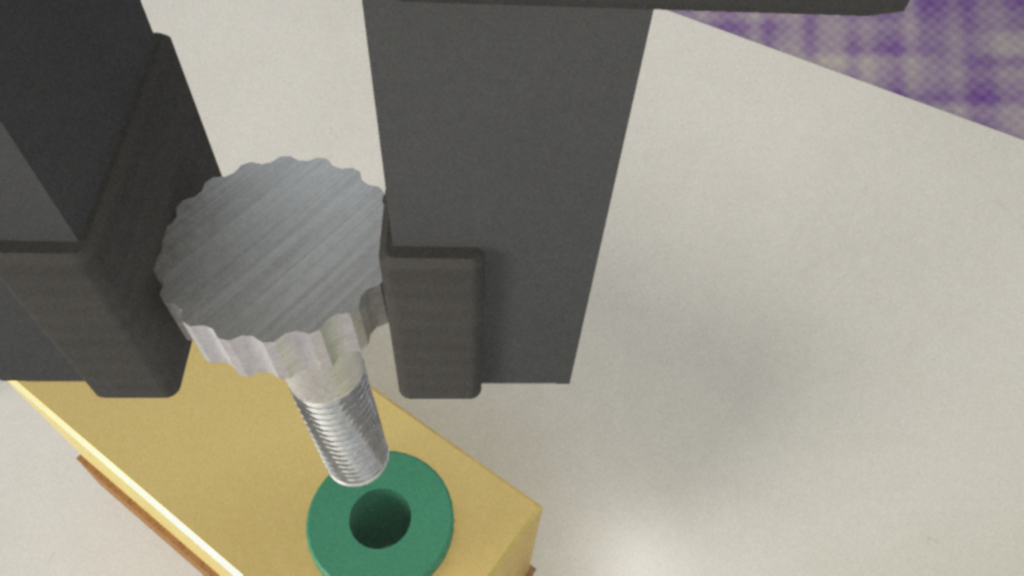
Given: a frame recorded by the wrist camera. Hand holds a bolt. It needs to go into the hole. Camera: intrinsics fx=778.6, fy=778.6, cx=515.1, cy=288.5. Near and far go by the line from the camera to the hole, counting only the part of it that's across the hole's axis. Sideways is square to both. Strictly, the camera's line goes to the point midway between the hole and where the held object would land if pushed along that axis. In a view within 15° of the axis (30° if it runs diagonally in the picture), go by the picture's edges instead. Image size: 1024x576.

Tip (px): [357, 457]
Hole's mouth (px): [380, 518]
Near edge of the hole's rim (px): [388, 547]
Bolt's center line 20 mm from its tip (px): [328, 378]
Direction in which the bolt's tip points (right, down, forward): [-0.01, 0.59, 0.81]
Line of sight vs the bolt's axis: 25.7°
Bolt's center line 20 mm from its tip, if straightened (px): [335, 380]
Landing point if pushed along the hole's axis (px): [371, 504]
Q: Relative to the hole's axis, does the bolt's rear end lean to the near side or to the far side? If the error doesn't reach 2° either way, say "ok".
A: ok
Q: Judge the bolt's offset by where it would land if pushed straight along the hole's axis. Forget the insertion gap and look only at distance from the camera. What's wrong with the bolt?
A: Too far from the camera.
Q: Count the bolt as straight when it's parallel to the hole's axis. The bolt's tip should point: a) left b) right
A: a
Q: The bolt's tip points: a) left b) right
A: b
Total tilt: 2.3°
